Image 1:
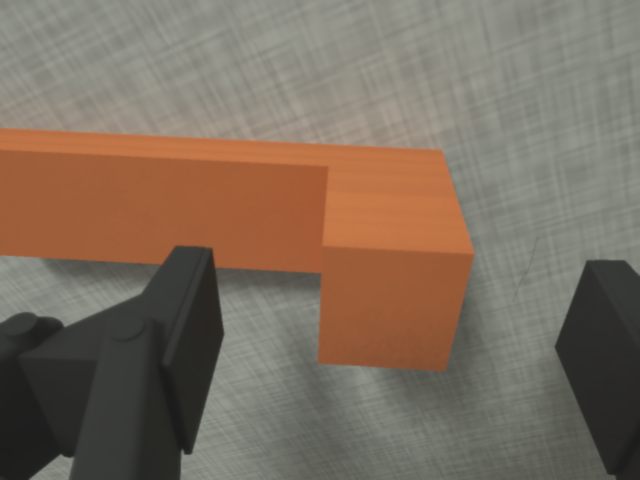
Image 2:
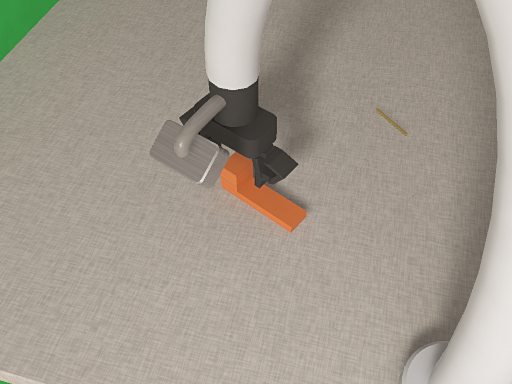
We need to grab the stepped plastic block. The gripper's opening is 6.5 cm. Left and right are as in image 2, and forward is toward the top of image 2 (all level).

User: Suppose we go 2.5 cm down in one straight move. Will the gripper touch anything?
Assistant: Yes.
